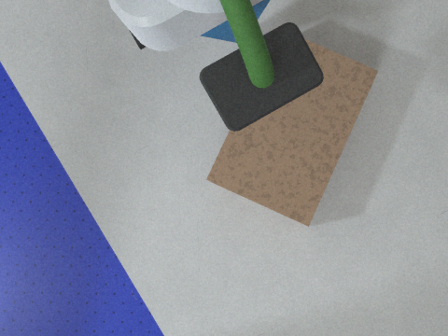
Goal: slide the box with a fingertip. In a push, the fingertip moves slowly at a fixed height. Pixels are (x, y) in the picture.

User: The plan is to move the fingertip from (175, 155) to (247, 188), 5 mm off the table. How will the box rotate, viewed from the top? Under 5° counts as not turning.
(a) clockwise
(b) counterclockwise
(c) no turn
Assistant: b
